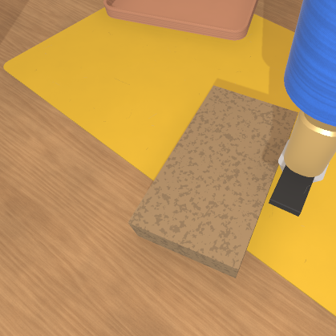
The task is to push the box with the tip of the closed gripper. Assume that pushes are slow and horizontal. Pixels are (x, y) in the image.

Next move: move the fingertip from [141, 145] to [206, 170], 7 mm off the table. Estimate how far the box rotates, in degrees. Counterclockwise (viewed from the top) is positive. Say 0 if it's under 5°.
0
